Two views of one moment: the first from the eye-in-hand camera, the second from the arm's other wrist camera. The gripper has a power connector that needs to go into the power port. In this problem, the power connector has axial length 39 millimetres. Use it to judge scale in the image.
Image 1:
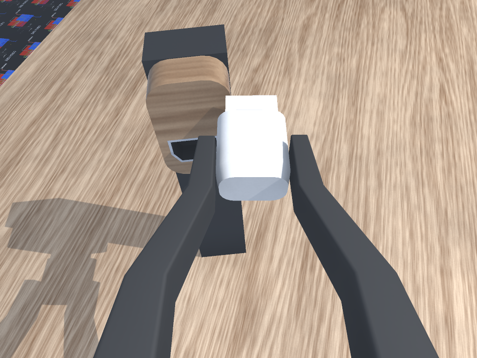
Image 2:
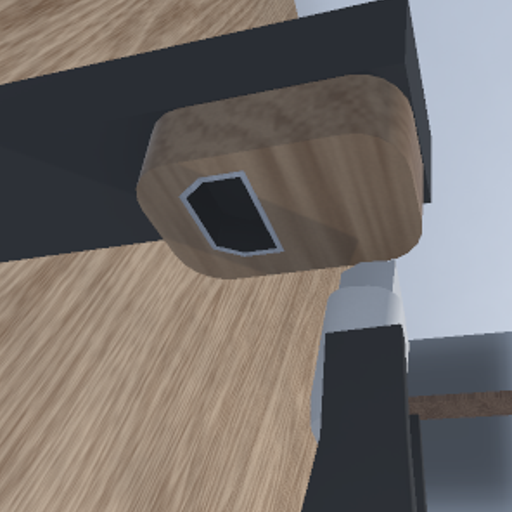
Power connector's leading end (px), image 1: (250,106)
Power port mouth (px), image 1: (195,149)
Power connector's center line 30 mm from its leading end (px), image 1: (252,168)
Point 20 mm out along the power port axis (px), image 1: (196,186)
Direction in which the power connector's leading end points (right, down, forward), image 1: [0.00, -0.82, 0.57]
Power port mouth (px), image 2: (230,219)
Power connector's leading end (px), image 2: (373,292)
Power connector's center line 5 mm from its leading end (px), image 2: (371,309)
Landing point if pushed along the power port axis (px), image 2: (374,284)
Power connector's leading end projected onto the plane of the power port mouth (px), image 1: (250,103)
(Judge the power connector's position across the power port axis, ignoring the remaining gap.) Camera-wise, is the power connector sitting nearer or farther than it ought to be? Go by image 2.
farther
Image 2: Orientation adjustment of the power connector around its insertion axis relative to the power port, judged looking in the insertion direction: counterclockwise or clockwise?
counterclockwise
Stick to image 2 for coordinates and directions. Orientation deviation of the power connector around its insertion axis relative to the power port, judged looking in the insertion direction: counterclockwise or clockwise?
clockwise
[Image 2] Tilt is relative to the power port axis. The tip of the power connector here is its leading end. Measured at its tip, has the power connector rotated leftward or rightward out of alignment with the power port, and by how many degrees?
Rightward, 4°
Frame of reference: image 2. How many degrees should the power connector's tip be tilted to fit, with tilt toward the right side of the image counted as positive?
-4°
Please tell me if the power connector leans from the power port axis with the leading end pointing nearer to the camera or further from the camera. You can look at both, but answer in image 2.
Further
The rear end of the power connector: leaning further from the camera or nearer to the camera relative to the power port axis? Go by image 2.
Nearer
